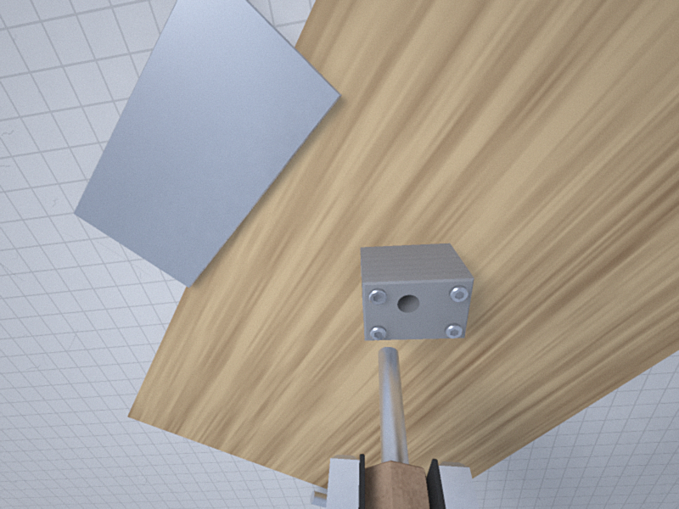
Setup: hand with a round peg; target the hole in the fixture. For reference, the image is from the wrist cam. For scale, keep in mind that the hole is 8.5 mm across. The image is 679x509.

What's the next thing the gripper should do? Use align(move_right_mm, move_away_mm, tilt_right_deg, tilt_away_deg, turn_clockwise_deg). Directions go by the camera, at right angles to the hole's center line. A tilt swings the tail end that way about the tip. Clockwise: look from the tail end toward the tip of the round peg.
align(11.6, -18.7, 4, -6, 0)
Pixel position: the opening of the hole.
(408, 303)
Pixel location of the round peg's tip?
(388, 353)
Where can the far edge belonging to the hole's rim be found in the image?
(410, 312)
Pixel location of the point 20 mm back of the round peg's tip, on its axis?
(391, 401)
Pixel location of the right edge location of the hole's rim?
(419, 301)
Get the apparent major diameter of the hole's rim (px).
22
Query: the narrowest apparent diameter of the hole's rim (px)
18
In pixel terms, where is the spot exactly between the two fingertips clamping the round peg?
(395, 471)
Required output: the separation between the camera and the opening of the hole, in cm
11.9 cm
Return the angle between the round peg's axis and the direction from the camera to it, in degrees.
52.4
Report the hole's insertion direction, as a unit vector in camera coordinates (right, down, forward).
[0.03, -0.46, 0.89]
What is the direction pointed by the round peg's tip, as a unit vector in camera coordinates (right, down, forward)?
[0.08, -0.56, 0.82]
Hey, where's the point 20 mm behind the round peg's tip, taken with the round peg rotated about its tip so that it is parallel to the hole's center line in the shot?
(394, 397)
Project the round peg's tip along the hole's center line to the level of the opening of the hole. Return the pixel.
(386, 344)
